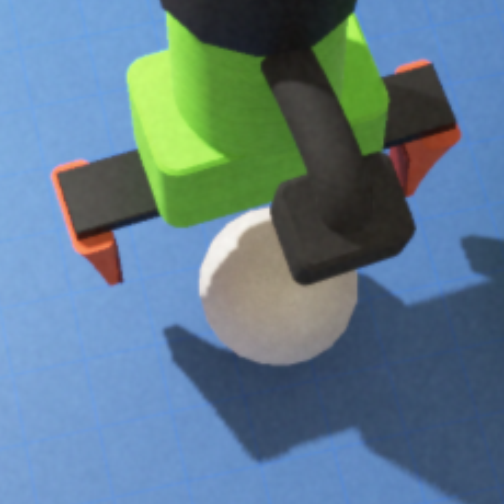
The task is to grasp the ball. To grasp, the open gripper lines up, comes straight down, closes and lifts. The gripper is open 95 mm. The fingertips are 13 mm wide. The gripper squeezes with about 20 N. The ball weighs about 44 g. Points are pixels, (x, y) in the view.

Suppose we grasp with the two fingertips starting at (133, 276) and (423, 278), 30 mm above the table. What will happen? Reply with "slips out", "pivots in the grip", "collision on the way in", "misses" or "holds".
holds
